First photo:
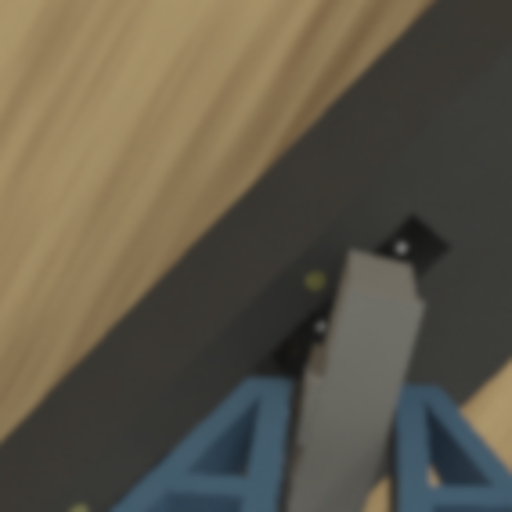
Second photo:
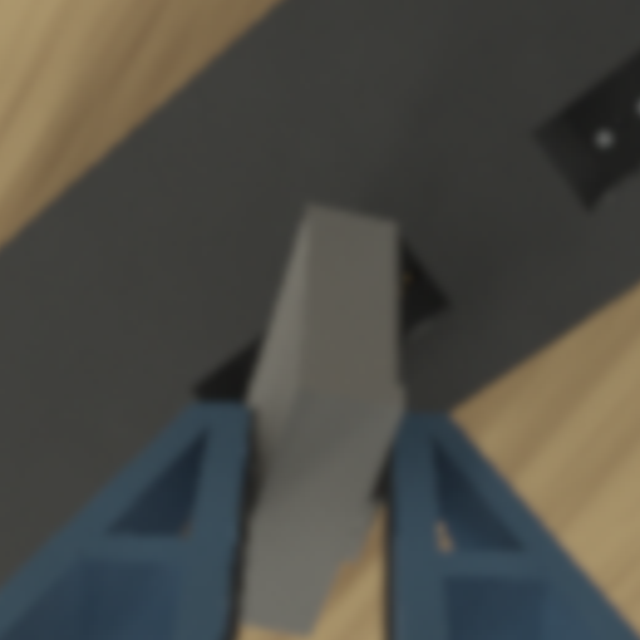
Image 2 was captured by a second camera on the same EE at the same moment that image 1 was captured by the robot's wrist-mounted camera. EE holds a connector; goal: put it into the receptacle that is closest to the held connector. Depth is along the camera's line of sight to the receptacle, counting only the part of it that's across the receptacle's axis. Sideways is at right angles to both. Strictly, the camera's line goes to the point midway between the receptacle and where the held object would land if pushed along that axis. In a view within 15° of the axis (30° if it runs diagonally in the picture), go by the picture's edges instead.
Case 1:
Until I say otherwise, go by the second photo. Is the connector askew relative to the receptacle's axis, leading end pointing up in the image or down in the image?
up

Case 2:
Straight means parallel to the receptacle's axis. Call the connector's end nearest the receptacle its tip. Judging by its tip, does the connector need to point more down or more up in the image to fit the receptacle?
down

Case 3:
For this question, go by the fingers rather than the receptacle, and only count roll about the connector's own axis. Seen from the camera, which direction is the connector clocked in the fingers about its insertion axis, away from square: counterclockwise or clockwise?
clockwise

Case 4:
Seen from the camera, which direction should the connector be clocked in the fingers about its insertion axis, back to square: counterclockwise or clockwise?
counterclockwise

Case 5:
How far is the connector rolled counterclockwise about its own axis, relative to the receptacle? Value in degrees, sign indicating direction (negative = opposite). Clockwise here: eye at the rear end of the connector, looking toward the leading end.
31

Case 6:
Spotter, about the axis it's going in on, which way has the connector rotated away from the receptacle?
Counterclockwise

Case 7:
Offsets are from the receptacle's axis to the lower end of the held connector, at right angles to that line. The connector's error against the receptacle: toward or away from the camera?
Toward
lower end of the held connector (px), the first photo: (352, 361)
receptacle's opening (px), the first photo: (352, 308)
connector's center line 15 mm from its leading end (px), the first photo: (351, 405)
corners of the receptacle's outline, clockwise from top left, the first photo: (252, 369), (412, 212), (452, 247), (295, 398)
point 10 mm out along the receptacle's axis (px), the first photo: (386, 361)
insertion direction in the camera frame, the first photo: [-0.31, -0.53, 0.79]
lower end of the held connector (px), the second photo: (314, 327)
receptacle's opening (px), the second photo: (316, 350)
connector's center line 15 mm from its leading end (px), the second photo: (307, 466)
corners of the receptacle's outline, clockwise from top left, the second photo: (188, 388), (397, 232), (455, 308), (241, 458)
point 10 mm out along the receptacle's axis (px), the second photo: (265, 392)
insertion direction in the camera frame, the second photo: [0.43, -0.28, 0.86]
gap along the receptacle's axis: 4.4 mm
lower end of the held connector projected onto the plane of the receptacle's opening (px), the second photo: (336, 310)
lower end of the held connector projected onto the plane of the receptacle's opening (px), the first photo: (338, 338)

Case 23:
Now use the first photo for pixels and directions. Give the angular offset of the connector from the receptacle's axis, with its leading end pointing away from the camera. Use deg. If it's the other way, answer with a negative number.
29

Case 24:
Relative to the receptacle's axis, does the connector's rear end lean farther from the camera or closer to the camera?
closer

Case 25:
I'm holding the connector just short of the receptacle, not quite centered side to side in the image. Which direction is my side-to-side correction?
Rightward.

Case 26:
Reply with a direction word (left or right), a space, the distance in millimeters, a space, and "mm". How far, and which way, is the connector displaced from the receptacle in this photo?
left 3.1 mm

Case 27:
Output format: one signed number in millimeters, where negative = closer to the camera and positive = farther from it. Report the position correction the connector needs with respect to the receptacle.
-2.7
